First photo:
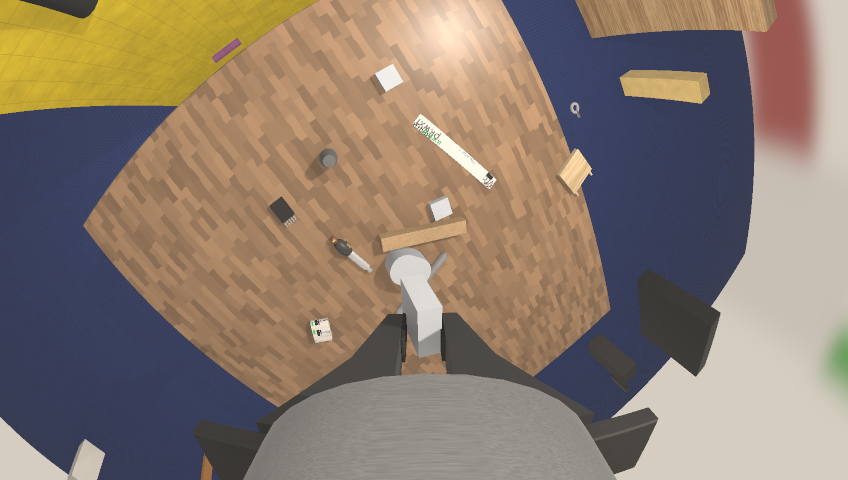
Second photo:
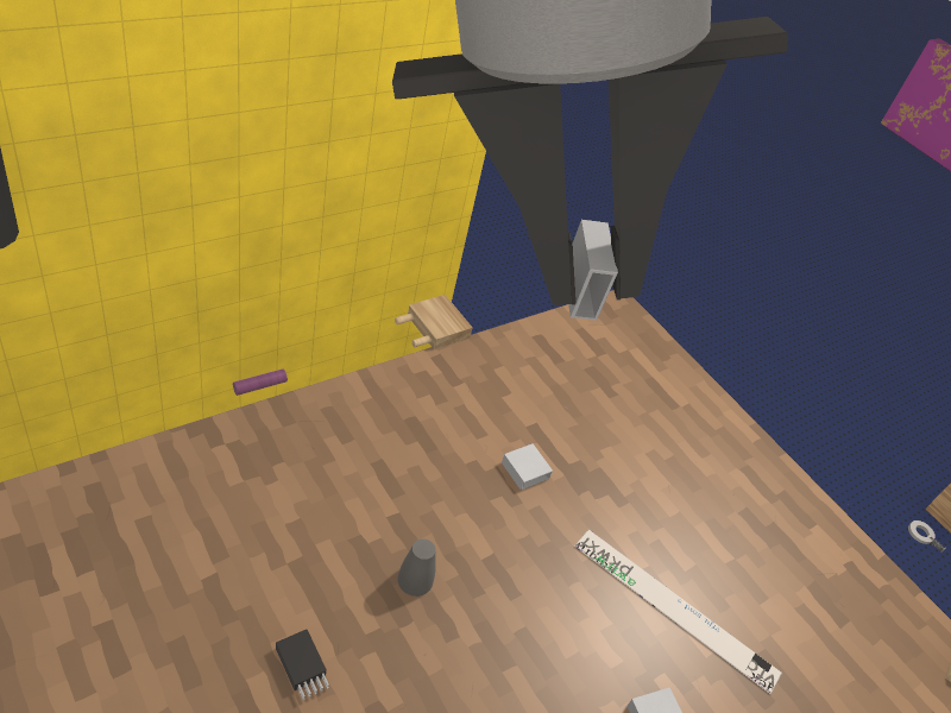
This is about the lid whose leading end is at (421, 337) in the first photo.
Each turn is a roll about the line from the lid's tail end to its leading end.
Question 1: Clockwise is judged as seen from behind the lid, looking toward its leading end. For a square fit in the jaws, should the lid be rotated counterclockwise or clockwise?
clockwise
